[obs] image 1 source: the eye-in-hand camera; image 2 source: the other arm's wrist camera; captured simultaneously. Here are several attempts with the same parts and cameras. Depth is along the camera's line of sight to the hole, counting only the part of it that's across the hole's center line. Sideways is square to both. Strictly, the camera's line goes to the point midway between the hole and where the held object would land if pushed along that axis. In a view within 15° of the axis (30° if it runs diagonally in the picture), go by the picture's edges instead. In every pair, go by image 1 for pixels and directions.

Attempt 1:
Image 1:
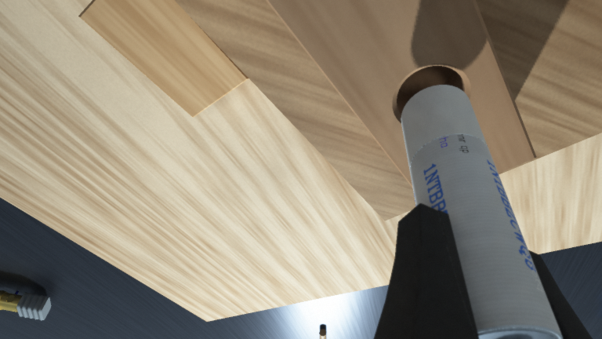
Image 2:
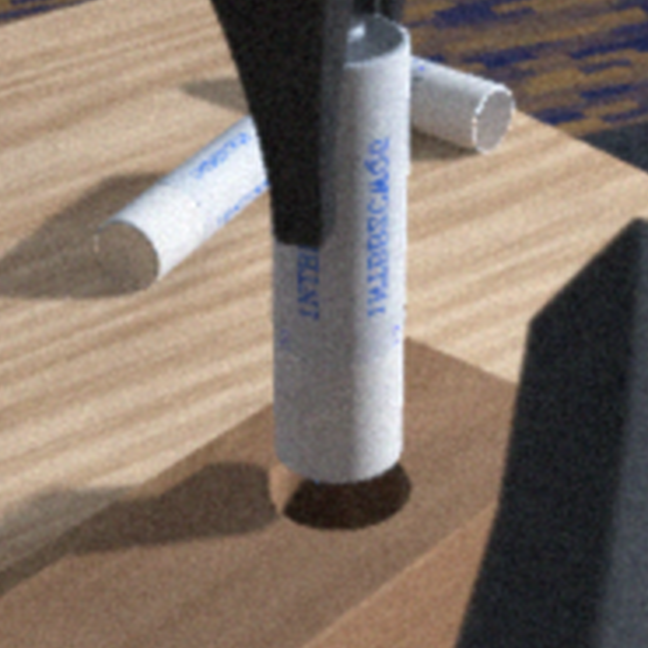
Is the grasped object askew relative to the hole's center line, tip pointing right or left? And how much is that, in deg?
0 deg

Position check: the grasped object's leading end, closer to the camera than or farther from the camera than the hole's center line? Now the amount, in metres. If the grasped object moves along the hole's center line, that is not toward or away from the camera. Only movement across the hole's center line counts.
0.0000 m
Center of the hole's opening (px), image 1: (430, 100)
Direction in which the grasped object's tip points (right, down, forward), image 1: [0.02, -0.77, 0.64]

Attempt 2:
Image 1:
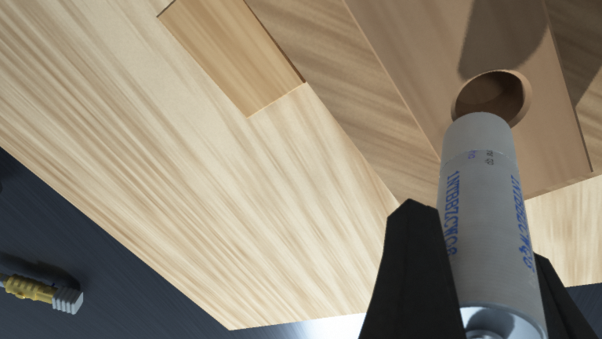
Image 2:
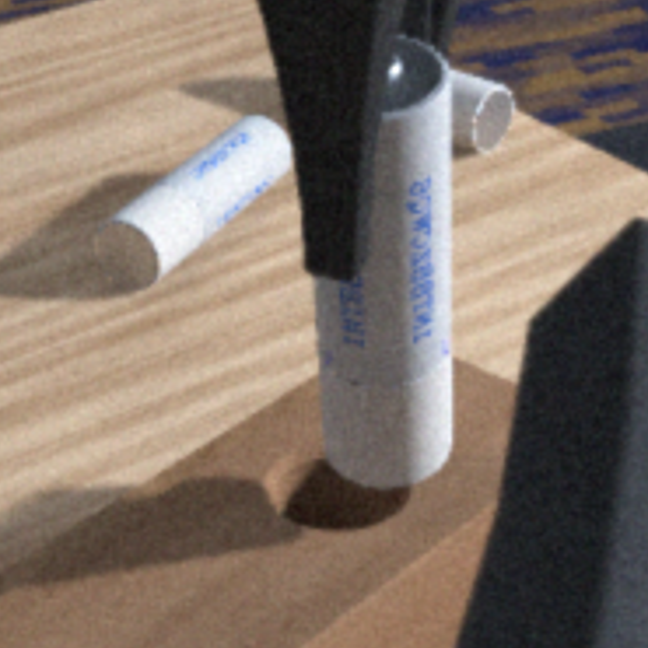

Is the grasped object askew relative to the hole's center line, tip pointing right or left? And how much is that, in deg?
Right, 6 deg

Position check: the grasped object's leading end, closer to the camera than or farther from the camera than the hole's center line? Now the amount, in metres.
Farther, 0.0030 m
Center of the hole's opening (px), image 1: (490, 105)
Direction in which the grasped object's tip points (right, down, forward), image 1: [0.27, -0.64, 0.72]

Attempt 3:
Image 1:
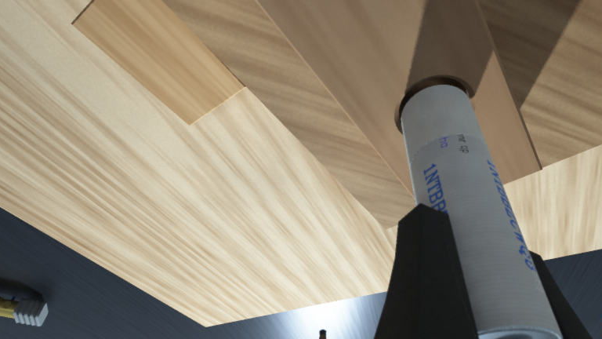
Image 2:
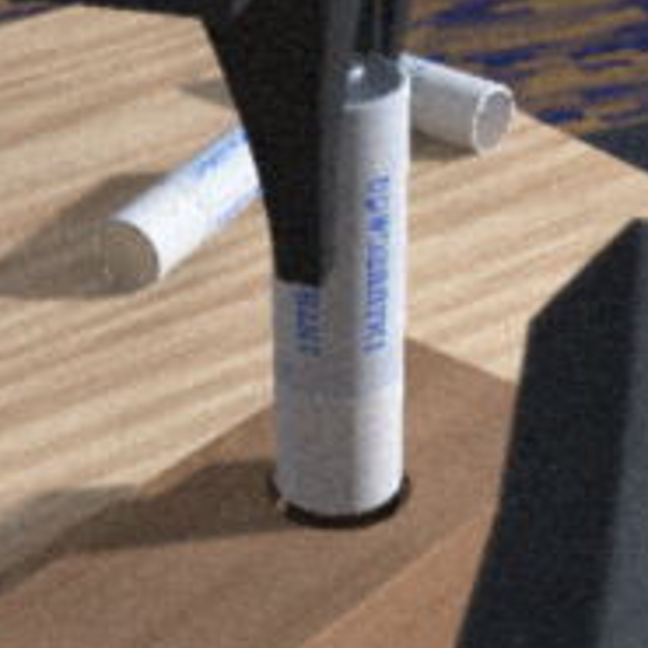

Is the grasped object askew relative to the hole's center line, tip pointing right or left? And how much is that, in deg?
0 deg

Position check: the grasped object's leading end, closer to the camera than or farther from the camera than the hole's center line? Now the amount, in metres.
0.0000 m
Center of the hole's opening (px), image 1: (434, 111)
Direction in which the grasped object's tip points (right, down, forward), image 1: [0.02, -0.77, 0.64]

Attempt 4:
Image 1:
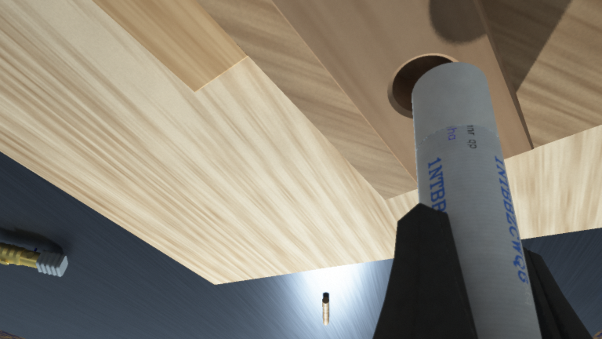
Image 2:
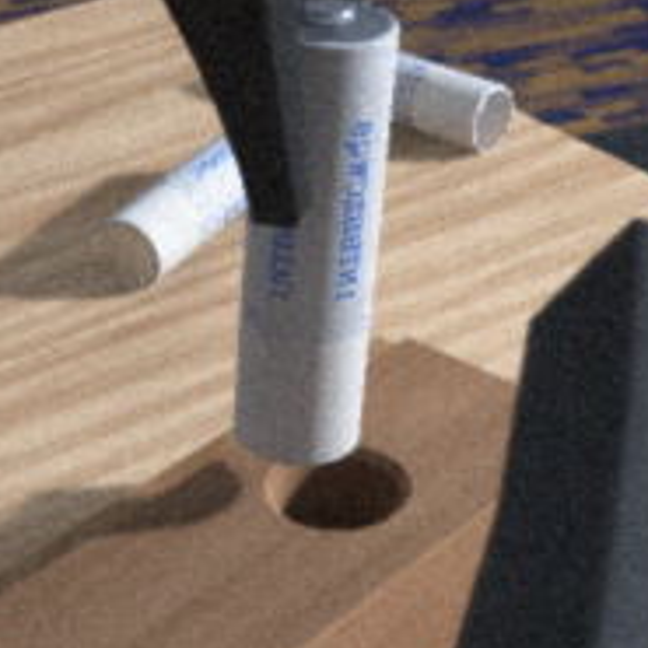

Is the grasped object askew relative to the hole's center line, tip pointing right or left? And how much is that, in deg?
Right, 1 deg

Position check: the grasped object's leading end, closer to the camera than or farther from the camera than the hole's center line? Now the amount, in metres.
Closer, 0.0030 m
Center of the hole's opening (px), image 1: (426, 89)
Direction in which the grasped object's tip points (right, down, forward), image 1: [0.07, -0.87, 0.49]

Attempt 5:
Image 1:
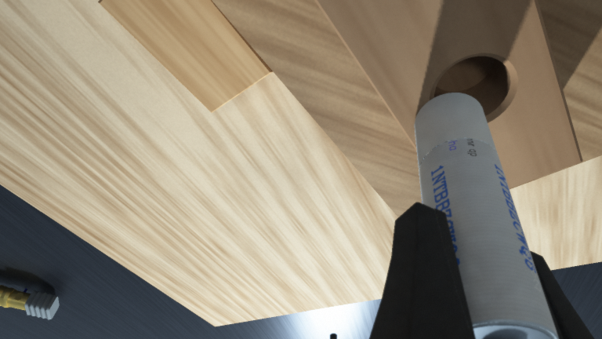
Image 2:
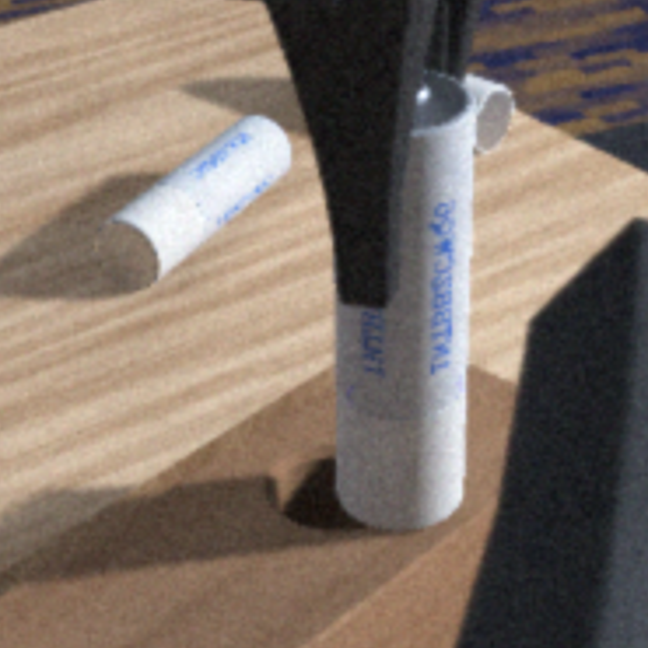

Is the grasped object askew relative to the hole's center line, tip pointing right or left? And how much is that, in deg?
Right, 2 deg

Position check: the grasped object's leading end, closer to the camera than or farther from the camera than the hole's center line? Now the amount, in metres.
Farther, 0.0041 m
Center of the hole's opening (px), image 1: (472, 94)
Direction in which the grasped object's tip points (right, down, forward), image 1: [0.10, -0.74, 0.67]
